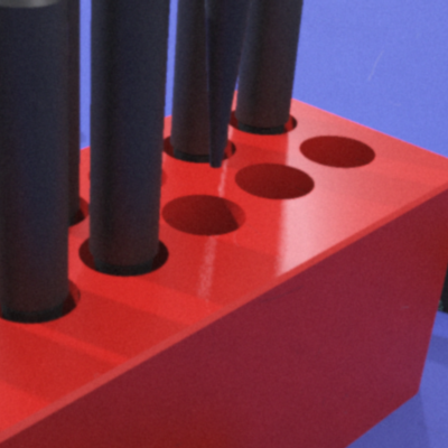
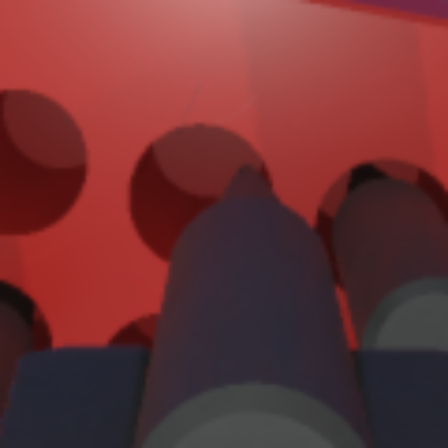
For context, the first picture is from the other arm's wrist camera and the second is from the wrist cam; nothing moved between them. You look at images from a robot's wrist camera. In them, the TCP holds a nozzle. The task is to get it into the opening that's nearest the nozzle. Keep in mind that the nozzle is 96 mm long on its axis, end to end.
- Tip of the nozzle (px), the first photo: [215, 165]
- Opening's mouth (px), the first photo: [203, 214]
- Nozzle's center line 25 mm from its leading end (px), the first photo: [226, 24]
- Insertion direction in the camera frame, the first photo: [-0.02, 0.84, 0.53]
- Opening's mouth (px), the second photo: [200, 197]
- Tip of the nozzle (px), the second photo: [247, 174]
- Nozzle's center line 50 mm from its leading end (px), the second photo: [249, 288]
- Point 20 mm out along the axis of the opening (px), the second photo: [194, 233]
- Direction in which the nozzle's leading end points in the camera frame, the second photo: [0.02, 0.07, 1.00]
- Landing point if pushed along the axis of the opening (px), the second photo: [247, 154]
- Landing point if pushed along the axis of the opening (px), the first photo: [210, 233]

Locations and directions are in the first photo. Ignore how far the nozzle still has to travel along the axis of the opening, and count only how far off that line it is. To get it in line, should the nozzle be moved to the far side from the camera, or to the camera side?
To the far side from the camera, 6.7 mm.

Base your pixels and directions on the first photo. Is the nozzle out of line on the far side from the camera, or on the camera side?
On the camera side, 6.7 mm.

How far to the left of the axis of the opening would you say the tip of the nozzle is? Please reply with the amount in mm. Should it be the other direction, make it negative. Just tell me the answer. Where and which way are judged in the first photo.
-1.4

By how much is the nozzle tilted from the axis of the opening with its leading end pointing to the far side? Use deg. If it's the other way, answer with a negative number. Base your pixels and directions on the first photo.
0

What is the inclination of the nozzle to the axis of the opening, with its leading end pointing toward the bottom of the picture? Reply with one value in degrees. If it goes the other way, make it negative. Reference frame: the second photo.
0

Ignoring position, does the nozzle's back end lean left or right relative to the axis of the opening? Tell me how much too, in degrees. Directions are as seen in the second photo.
0°
